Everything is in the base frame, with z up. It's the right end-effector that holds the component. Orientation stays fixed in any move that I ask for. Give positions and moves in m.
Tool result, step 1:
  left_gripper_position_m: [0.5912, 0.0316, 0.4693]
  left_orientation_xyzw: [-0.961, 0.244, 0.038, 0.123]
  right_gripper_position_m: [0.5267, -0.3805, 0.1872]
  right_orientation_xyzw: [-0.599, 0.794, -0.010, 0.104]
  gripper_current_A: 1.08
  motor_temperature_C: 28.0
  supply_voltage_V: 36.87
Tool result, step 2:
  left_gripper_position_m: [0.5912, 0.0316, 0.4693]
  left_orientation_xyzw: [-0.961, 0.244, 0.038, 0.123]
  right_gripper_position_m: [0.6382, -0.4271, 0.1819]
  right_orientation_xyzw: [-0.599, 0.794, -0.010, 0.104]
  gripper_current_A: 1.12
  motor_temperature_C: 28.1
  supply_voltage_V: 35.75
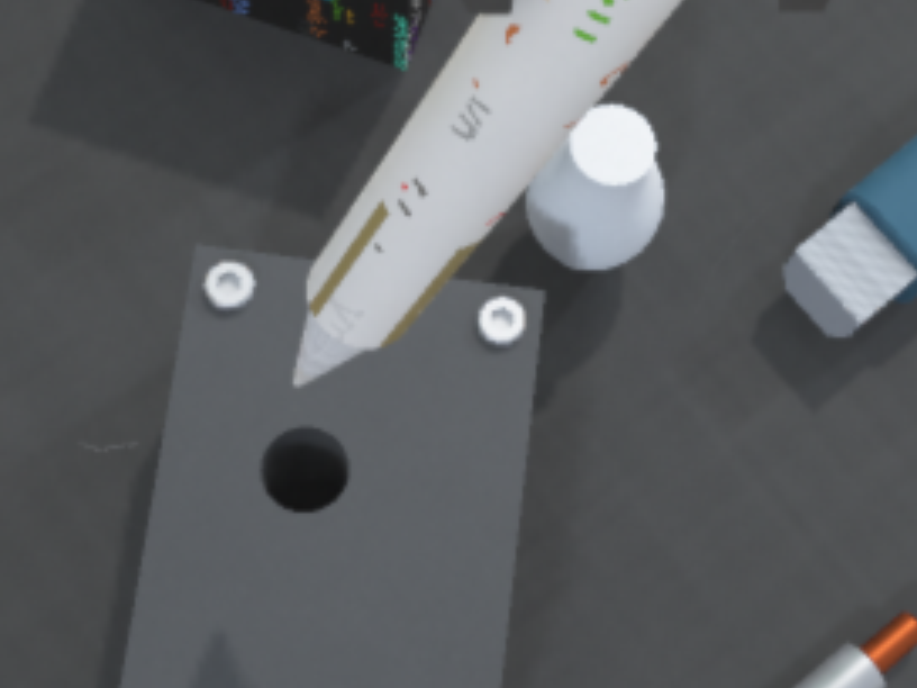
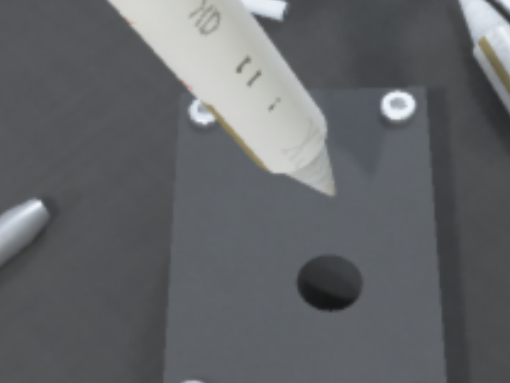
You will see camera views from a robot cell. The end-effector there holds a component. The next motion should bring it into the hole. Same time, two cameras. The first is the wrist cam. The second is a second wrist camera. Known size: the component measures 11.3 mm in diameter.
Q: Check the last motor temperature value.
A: 28.1 C
